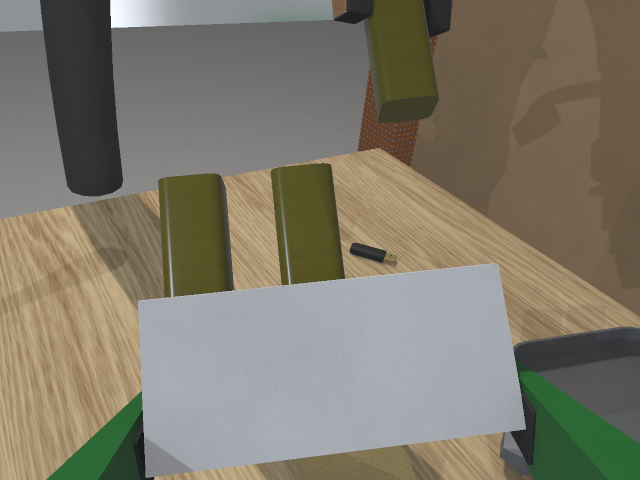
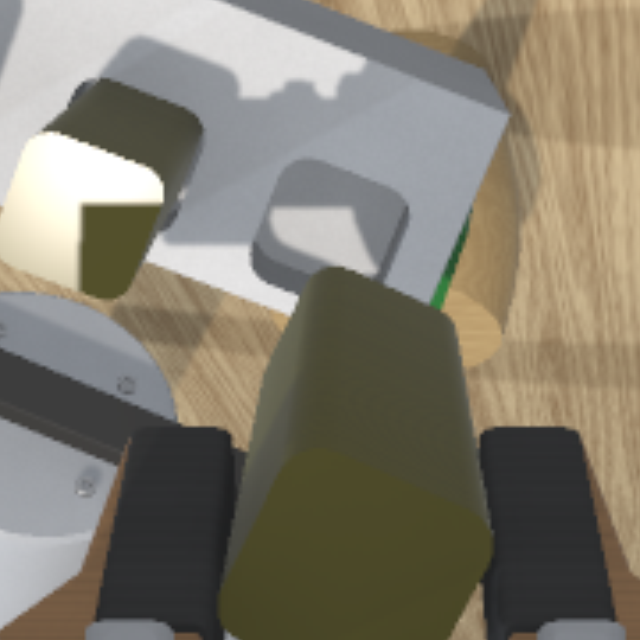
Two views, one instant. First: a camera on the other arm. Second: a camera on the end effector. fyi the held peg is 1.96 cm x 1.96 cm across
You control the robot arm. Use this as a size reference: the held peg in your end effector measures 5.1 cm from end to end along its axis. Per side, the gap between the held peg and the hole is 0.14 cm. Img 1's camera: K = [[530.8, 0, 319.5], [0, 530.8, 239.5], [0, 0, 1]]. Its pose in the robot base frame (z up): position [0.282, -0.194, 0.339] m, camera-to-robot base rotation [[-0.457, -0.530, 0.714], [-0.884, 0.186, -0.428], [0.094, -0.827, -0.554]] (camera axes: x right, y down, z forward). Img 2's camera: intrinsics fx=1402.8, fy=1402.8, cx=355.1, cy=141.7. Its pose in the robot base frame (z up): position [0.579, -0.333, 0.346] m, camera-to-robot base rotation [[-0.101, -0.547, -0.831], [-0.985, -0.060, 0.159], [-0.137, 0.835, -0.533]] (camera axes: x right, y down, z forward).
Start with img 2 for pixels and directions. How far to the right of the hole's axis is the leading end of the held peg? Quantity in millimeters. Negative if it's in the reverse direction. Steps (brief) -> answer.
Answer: Tip at (359, 359), hole at (329, 236)
Gap along the axis ≈ 58.1 mm
Pushed straight in, it lands at (359, 231)
Its miss has a component of 29.6 px to the right
Scale that way ≈ 6.2 px/mm
Offset = 29.6 / 6.2 = 4.8 mm
Answer: 4.8
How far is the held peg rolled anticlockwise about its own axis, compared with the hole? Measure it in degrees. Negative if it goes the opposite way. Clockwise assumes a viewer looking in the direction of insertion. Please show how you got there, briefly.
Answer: Across its tip, its midline runs from (285, 326) to (432, 391)
Matched to the hole, that would run from (283, 330) to (434, 387)
So it's rolled about 3° clockwise
Answer: -3
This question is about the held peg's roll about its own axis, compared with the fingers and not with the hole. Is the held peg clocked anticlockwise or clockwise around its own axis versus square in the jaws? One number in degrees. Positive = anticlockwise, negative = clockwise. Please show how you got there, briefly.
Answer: Across its tip, its midline runs from (285, 326) to (432, 391)
Square in the fingers, that would run from (278, 358) to (440, 359)
So it's rolled about 25° clockwise
Answer: -25
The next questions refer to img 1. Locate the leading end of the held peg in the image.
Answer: (407, 110)
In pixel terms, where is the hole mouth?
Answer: (422, 276)
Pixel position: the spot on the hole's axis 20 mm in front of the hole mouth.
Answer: (413, 215)
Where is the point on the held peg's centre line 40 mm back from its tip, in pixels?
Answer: (391, 6)
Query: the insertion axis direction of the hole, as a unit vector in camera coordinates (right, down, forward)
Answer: [0.11, 0.98, -0.19]
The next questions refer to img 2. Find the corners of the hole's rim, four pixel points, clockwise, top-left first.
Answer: (290, 148), (419, 198), (368, 322), (240, 273)
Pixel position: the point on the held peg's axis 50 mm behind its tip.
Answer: (354, 570)
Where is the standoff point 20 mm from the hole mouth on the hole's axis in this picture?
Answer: (326, 272)
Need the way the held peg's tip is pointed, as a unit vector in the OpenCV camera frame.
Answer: [0.01, -0.21, 0.98]
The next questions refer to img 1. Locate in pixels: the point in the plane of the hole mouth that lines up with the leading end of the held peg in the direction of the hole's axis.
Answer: (432, 275)
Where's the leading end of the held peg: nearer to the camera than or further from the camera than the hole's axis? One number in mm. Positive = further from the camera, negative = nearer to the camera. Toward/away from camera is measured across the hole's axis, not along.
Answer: 3.5
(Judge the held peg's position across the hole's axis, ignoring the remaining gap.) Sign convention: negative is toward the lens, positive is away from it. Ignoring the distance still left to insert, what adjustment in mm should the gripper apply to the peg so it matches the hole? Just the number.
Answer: -3.5
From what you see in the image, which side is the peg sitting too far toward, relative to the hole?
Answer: The right
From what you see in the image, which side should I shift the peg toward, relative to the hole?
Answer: The left
